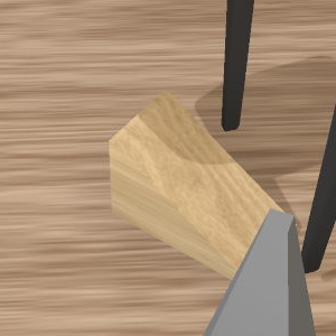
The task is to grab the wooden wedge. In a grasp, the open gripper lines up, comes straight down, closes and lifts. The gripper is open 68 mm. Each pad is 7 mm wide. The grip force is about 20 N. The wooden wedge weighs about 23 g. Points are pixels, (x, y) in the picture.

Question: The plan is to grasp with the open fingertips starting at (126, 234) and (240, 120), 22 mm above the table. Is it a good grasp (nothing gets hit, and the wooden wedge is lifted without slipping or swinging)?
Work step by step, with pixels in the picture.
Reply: Way in: clear.
The fingers overlap it by 5 mm from their tips.
Width at the pads: 31 mm
Once gripped, the pads press on it head-on.
Weight: about 23 g
Center of mass: (185, 187), 1 mm horizontally from the middle of where it's gripped
The pads can hold that.
Answer: Yes
